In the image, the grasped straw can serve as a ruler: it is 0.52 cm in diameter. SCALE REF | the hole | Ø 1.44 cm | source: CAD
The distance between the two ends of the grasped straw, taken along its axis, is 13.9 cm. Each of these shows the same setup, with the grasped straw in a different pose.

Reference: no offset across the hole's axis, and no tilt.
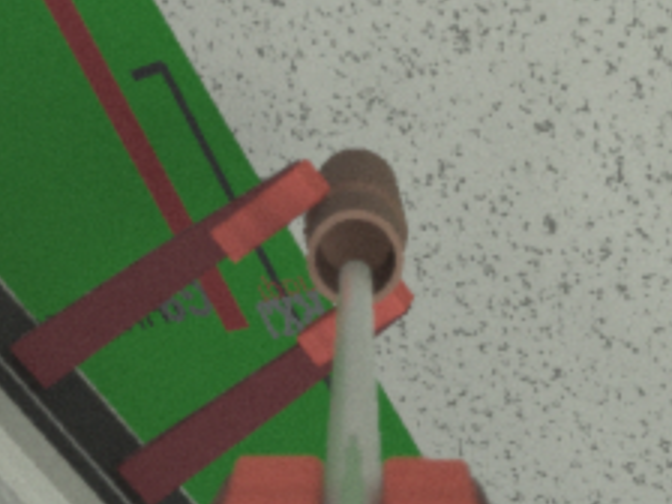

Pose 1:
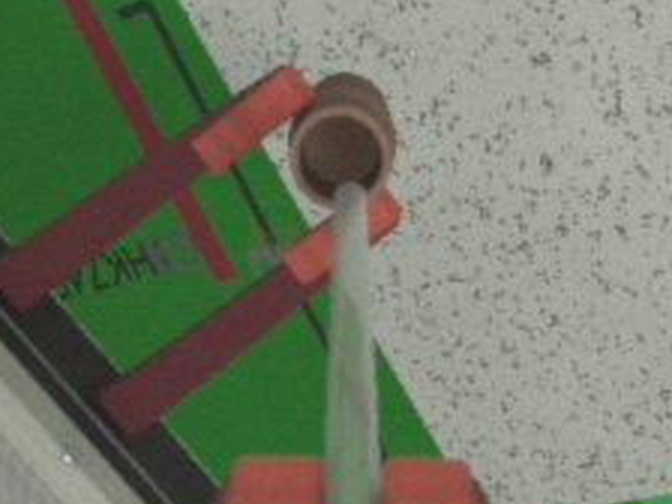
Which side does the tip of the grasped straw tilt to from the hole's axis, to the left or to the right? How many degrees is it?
0°
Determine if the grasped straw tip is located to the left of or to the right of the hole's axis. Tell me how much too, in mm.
2 mm right
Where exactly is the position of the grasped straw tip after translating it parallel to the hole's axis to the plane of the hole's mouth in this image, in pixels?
(350, 190)
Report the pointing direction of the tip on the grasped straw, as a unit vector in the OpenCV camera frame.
[-0.08, -0.41, 0.91]

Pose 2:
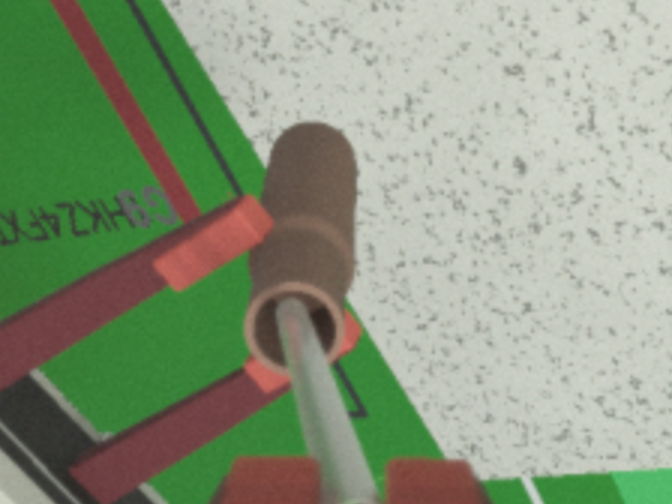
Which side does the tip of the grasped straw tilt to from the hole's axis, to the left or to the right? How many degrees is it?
3° left
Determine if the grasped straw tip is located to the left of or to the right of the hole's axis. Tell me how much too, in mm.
1 mm left
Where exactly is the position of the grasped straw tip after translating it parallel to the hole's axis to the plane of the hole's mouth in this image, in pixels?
(293, 295)
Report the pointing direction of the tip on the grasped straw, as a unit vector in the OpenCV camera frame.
[-0.16, -0.26, 0.95]

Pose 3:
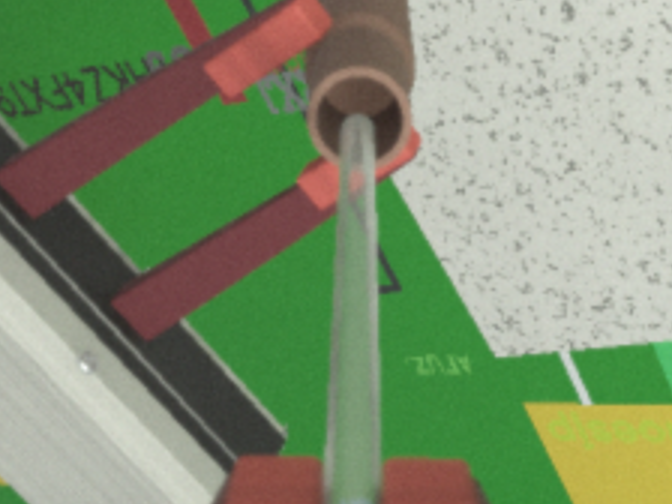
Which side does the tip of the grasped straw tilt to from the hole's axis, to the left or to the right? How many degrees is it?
0°
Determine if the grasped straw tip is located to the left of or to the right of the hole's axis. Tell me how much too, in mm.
0 mm
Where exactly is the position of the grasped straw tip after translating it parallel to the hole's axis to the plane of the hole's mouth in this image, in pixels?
(357, 116)
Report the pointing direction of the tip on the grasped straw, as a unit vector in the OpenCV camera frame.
[-0.07, -0.49, 0.87]

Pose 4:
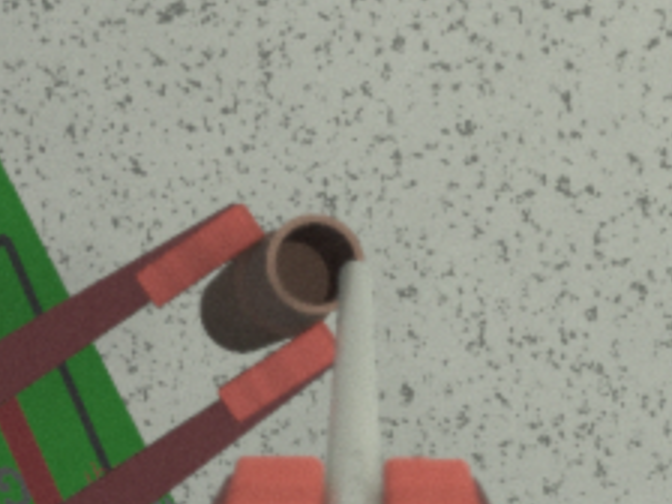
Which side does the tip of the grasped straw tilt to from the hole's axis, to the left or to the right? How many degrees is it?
10° right
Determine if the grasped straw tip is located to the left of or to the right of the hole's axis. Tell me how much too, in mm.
4 mm right
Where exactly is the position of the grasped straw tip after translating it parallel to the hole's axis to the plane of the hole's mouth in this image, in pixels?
(340, 283)
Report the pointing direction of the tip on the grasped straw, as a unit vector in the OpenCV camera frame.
[-0.08, -0.31, 0.95]
